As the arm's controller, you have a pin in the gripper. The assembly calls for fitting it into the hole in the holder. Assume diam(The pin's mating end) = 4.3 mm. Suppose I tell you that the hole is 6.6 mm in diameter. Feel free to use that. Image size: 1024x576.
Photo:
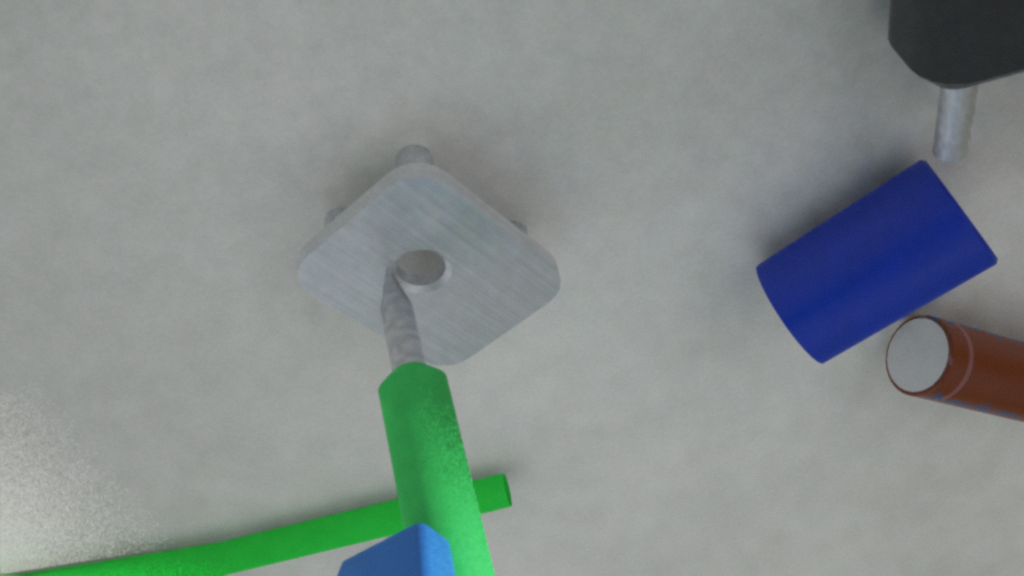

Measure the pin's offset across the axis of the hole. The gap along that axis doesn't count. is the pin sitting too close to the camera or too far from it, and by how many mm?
too close to the camera, 1 mm
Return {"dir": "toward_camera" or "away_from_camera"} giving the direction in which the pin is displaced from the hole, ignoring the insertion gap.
{"dir": "toward_camera"}
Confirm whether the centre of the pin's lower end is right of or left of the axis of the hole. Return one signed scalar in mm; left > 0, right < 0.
+4
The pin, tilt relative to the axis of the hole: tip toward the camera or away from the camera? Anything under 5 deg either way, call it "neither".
toward
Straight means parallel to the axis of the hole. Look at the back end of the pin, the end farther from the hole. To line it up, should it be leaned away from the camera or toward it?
Toward it
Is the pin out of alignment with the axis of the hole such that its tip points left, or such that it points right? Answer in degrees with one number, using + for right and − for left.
-7
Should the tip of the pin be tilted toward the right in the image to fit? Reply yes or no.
yes
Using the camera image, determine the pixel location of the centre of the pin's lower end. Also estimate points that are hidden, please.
[388, 270]
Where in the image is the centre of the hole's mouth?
[421, 271]
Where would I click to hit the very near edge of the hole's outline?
[420, 253]
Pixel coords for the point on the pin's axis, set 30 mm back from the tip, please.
[432, 475]
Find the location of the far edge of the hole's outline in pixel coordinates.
[422, 289]
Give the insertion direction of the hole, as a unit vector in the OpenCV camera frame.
[-0.13, -0.70, 0.70]
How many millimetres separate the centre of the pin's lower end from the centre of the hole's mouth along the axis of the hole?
0 mm
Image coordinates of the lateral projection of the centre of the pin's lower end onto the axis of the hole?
[421, 272]
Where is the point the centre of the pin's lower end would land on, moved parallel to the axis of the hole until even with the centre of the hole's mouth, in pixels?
[388, 269]
